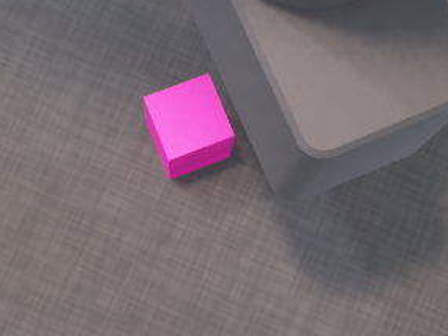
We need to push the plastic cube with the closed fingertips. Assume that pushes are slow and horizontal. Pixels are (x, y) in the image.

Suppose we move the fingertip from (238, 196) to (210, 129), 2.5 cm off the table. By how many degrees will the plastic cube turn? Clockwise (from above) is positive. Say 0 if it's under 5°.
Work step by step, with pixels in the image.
In the image, it goes mostly up.
The center of mass is at (188, 128). Projected to the push's height, it's at (188, 121).
The push's line passes right of the center of mass.
Pushing up, right of the center of mass, turns it counterclockwise.
Answer: -18
